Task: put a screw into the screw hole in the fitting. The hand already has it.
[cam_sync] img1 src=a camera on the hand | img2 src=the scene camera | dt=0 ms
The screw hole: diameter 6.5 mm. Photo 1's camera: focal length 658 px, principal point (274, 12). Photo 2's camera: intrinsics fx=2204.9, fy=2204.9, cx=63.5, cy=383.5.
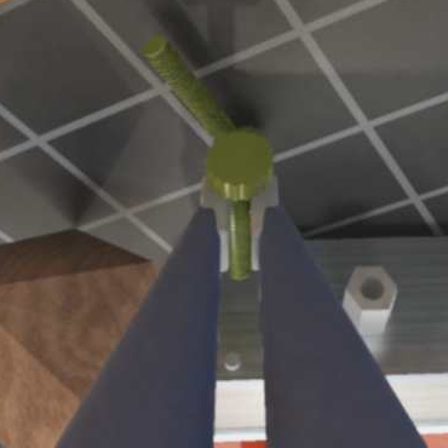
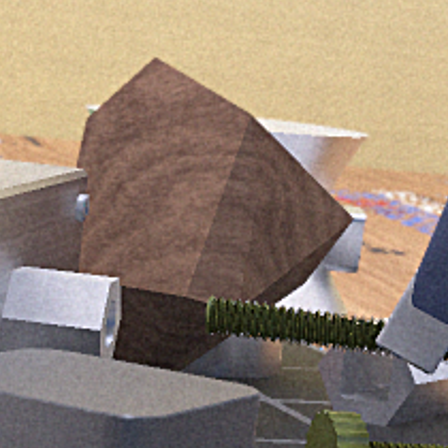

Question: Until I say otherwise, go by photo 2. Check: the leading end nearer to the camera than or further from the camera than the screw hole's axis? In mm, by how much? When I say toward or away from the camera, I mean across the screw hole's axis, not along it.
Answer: 34.3 mm further
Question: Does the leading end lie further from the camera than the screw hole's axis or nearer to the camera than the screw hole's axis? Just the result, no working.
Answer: Further
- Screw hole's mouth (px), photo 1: (371, 288)
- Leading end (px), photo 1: (239, 269)
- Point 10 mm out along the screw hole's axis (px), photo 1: (376, 268)
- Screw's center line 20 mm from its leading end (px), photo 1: (239, 224)
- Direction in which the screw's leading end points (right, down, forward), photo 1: [-0.03, 0.77, 0.64]
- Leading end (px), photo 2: (208, 314)
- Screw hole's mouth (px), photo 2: (110, 324)
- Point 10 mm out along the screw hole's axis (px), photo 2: (183, 333)
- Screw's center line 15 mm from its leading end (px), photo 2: (307, 327)
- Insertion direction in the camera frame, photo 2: [-0.97, -0.13, 0.20]
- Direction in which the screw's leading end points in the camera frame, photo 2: [-0.97, -0.13, 0.21]
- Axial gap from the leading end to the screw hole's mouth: 8.2 mm
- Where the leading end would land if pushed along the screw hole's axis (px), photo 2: (154, 307)
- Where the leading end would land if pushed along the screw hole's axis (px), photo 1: (240, 285)
